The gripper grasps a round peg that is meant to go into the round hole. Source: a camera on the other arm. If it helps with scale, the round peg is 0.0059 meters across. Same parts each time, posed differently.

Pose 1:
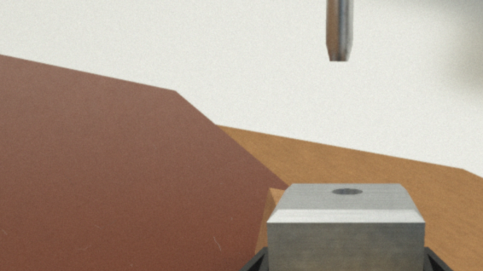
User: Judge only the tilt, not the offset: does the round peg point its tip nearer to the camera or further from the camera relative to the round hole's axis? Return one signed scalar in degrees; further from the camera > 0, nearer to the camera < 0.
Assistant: 2
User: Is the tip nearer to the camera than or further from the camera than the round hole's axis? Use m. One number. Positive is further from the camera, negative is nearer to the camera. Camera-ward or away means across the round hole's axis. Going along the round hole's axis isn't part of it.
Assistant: -0.0007
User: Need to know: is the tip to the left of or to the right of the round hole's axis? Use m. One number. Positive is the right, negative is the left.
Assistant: -0.0018
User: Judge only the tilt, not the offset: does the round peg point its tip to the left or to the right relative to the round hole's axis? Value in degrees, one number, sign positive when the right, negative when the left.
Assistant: -1
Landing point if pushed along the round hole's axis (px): [339, 192]
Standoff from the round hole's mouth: 0.0288 m

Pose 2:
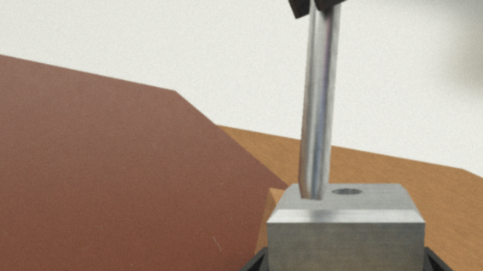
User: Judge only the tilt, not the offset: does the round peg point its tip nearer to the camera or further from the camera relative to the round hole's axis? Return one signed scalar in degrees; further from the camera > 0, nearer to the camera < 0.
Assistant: -15
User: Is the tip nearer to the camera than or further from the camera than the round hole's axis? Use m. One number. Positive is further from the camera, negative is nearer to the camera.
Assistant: -0.0216
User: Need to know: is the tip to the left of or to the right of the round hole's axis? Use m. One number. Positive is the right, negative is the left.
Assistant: -0.0075
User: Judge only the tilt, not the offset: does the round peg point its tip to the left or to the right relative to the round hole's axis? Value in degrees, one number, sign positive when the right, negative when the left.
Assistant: -5
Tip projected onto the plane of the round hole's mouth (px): [312, 214]
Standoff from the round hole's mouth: 0.0029 m

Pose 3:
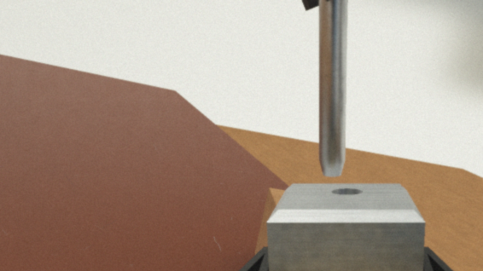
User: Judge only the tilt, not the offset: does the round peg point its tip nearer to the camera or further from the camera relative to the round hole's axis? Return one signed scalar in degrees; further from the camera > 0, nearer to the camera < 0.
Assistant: 3
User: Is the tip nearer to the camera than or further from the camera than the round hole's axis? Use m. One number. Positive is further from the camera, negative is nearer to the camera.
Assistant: -0.0043
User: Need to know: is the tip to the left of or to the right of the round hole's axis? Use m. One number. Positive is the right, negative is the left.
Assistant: -0.0035
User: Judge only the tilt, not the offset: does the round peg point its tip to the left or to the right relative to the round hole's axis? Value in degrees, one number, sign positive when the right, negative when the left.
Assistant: -1
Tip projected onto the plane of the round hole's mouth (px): [332, 195]
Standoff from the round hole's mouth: 0.0048 m

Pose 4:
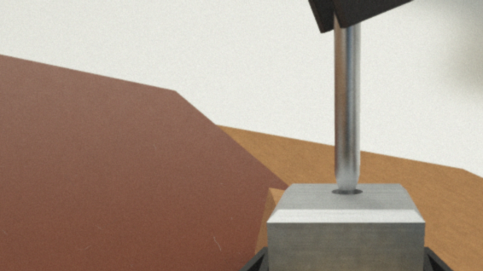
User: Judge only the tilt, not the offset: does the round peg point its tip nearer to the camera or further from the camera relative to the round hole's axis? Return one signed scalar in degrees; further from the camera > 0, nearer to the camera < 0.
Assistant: 0
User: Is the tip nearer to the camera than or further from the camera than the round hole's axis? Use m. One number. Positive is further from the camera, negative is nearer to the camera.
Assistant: 0.0000
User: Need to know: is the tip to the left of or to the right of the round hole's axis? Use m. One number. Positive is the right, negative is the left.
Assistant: 0.0000
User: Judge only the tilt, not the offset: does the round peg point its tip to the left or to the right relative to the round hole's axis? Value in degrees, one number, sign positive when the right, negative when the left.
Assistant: 0
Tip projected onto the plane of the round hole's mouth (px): [347, 191]
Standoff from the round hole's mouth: 0.0007 m

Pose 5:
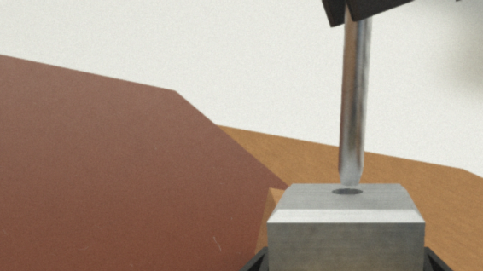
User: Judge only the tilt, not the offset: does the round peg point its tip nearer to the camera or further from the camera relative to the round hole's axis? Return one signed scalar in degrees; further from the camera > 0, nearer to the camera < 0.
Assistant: 4
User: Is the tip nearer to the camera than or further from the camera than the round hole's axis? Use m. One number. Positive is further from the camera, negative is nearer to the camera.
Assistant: 0.0003
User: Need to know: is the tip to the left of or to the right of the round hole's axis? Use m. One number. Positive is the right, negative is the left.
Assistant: 0.0006
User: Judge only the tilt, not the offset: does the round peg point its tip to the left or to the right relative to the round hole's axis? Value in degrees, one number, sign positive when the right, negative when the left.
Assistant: -3
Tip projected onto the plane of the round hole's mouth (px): [349, 191]
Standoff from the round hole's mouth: 0.0018 m

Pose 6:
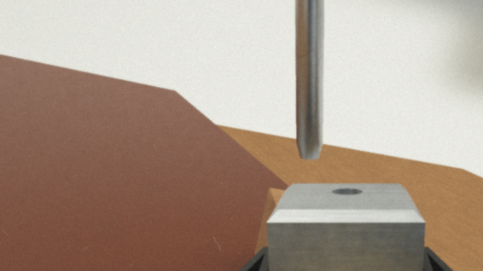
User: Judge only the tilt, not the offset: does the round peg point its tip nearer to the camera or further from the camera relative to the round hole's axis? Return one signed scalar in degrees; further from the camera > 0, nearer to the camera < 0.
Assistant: 3
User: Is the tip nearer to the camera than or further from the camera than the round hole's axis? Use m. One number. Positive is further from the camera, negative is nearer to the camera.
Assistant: -0.0047
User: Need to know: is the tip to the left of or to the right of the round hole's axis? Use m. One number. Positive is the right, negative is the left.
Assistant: -0.0085
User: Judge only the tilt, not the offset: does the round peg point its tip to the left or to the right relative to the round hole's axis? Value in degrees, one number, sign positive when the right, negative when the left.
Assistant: -1
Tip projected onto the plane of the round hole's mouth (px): [310, 196]
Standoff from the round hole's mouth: 0.0086 m

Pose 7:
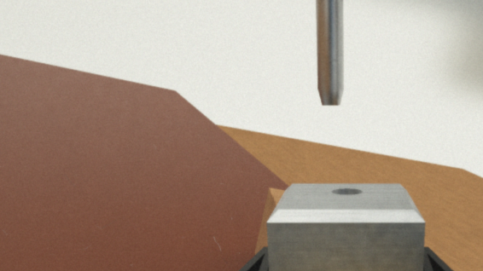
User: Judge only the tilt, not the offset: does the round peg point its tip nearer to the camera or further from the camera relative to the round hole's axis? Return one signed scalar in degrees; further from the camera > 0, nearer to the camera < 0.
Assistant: 1
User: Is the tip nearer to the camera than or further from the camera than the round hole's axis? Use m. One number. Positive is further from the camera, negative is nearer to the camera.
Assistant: -0.0003
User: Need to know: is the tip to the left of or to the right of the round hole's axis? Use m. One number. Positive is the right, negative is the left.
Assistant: -0.0036
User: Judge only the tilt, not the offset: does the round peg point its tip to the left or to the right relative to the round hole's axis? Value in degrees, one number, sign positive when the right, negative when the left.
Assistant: 0
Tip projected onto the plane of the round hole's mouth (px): [331, 191]
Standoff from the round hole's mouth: 0.0196 m
